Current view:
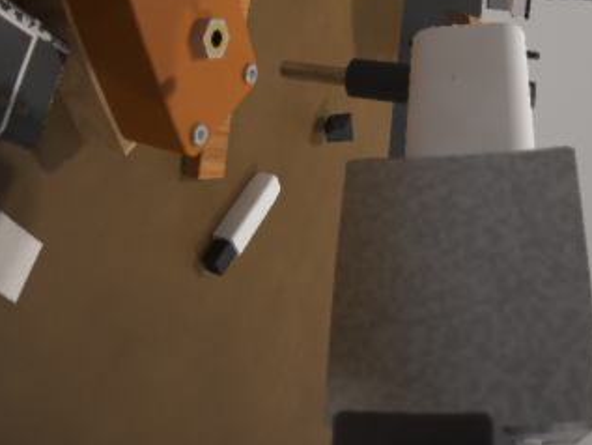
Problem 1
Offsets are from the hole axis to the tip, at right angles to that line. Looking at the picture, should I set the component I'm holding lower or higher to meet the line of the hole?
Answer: higher
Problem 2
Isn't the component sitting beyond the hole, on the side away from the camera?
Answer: No
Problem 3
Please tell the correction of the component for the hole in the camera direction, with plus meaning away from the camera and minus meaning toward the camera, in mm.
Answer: +1.5 mm
